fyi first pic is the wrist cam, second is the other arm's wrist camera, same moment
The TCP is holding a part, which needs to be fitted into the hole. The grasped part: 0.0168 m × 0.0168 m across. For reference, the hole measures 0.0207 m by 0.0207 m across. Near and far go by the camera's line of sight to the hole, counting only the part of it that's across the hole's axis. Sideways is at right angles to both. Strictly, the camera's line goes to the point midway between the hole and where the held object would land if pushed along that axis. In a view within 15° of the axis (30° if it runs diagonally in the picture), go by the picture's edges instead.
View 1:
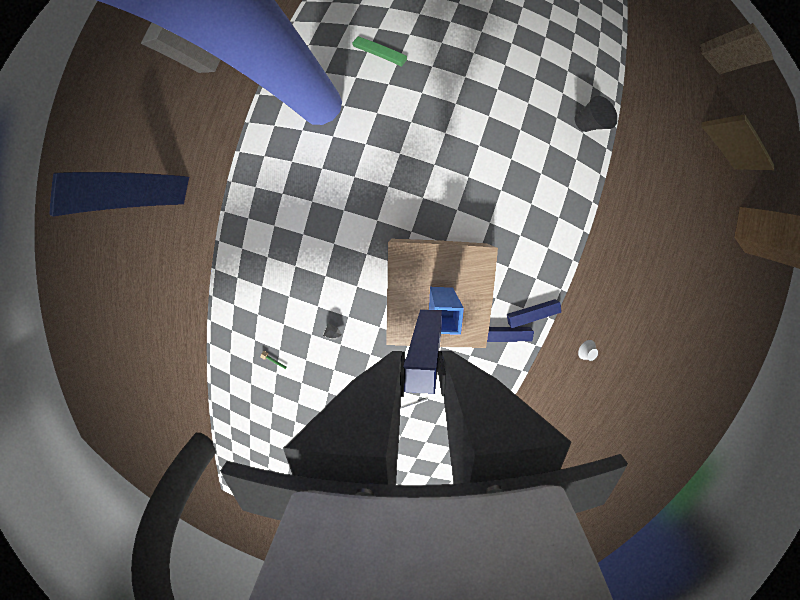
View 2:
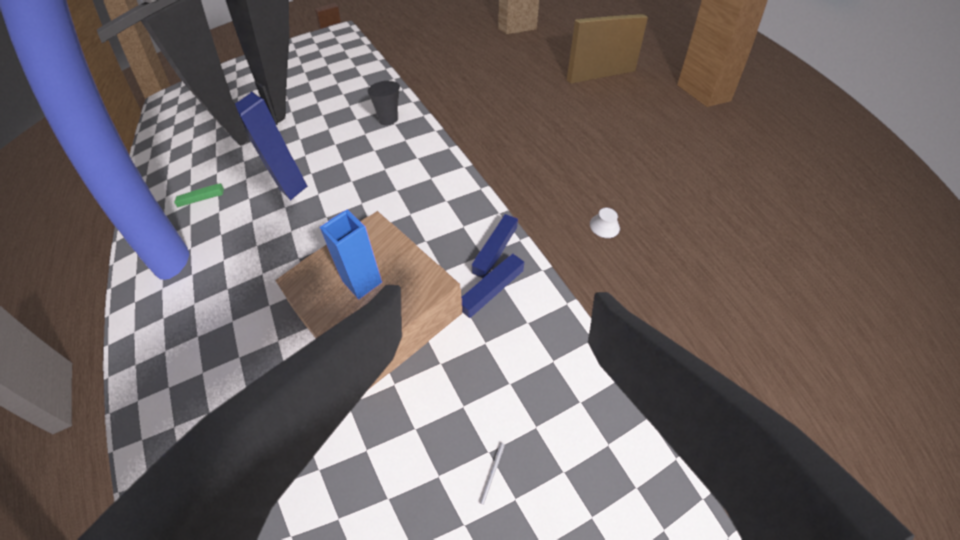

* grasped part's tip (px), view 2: [294, 189]

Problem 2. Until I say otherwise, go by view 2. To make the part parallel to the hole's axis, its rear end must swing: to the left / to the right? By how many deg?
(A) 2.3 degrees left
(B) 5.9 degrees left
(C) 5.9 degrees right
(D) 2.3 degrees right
C

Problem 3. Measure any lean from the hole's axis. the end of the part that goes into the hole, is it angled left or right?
right
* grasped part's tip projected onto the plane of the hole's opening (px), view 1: [428, 302]
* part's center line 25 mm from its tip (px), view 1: [428, 333]
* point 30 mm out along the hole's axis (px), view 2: [332, 199]
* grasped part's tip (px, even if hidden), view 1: [430, 319]
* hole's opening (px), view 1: [448, 321]
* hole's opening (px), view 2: [341, 226]
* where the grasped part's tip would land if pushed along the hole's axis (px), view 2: [310, 228]

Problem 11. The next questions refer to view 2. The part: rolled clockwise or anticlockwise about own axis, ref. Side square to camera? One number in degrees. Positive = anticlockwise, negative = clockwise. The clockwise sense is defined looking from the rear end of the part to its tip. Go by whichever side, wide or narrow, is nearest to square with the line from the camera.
+10.5
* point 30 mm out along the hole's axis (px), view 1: [452, 333]
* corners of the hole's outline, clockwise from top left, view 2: [324, 226], [345, 212], [359, 226], [337, 240]

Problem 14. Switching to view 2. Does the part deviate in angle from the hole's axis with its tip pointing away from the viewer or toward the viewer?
away

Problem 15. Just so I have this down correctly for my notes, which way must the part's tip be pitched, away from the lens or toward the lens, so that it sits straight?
Toward

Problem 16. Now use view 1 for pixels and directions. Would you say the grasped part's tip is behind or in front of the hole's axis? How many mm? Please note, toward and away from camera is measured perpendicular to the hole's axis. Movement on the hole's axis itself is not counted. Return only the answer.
22.5 mm in front
